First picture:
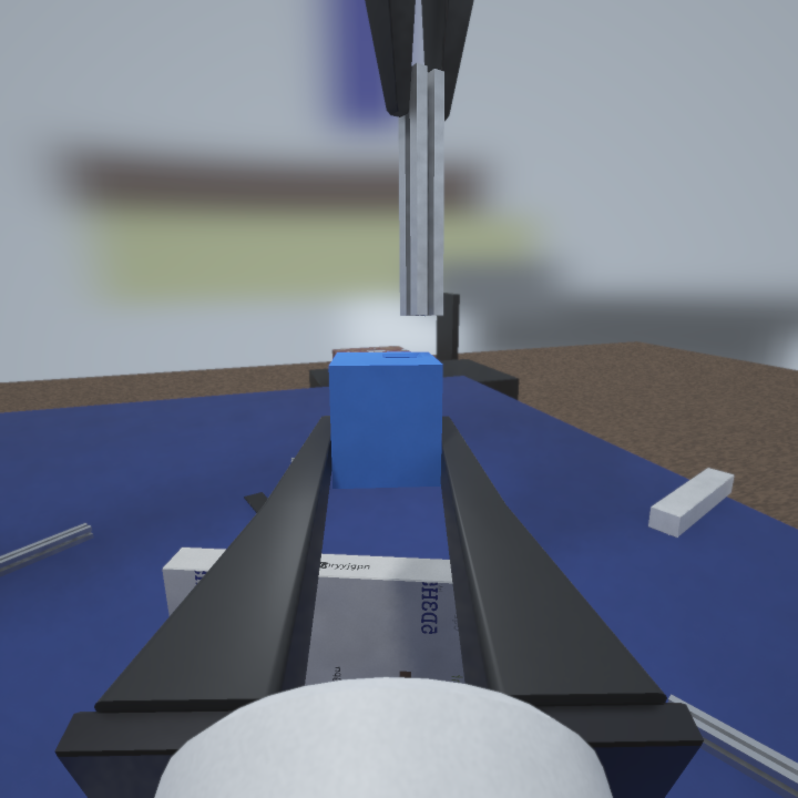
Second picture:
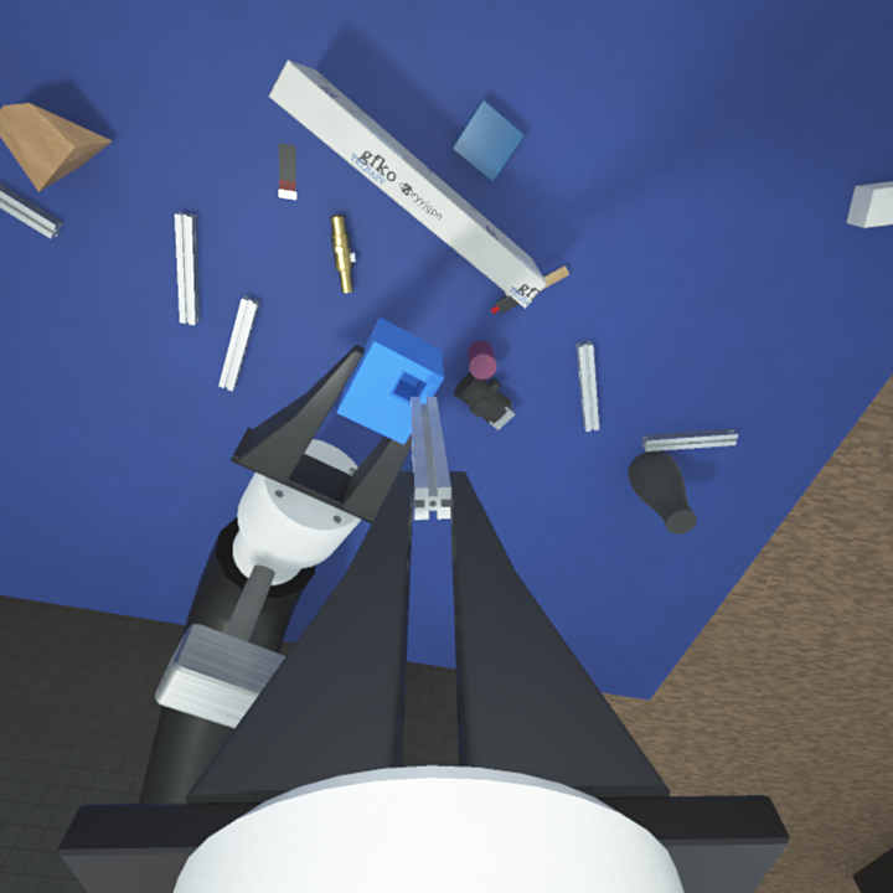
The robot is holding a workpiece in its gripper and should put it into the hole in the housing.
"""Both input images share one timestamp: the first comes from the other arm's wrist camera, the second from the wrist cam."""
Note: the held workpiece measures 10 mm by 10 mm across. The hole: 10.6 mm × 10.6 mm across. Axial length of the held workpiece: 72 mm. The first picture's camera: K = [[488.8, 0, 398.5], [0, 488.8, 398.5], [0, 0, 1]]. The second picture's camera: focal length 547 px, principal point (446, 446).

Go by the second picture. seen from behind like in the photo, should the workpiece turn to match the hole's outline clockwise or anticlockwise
clockwise
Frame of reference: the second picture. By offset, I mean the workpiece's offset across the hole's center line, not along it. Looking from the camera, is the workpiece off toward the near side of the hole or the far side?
Far side
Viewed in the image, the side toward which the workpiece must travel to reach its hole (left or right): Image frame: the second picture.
Left
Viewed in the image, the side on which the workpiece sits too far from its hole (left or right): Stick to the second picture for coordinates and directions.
Right
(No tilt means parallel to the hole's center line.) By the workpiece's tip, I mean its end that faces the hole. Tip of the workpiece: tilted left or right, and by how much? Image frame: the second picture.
Left by 2°
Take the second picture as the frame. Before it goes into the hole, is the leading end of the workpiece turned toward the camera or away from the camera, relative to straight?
away
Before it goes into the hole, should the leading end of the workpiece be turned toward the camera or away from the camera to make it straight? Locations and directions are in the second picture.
toward
